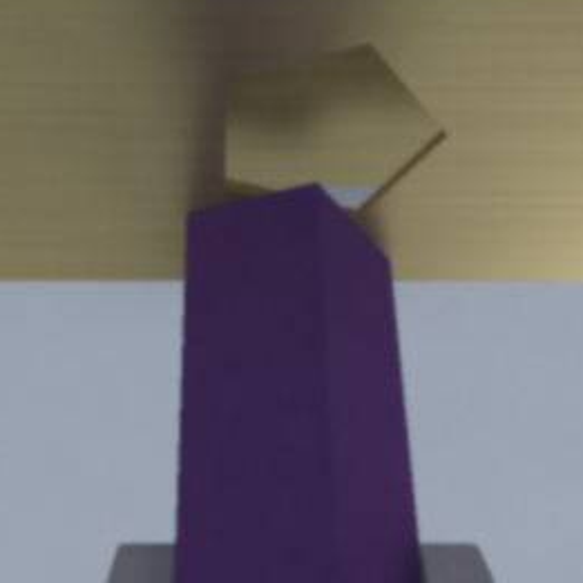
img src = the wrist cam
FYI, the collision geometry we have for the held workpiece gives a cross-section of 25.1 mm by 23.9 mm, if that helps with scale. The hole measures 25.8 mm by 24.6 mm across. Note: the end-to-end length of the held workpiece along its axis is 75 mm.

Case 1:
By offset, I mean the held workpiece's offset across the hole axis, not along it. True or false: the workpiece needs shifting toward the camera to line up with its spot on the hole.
True
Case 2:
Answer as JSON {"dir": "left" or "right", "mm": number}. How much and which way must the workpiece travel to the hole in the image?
{"dir": "right", "mm": 6}
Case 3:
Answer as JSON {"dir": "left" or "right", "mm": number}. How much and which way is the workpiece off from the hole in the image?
{"dir": "left", "mm": 6}
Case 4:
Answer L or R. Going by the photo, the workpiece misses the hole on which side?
L
